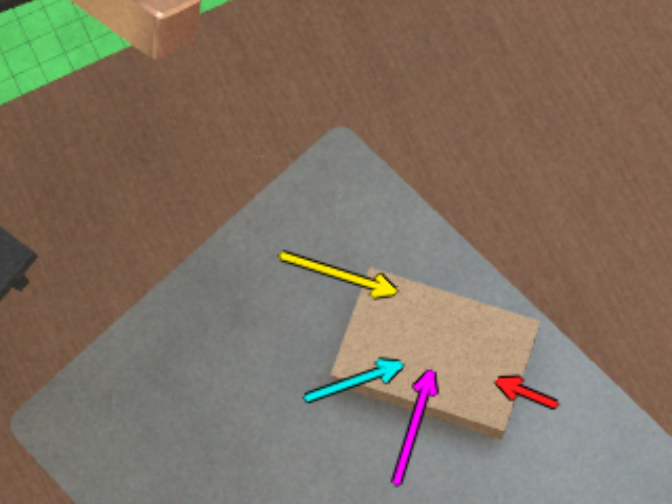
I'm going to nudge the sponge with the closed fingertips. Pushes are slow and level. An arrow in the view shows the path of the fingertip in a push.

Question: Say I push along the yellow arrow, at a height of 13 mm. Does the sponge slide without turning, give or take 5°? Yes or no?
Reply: No
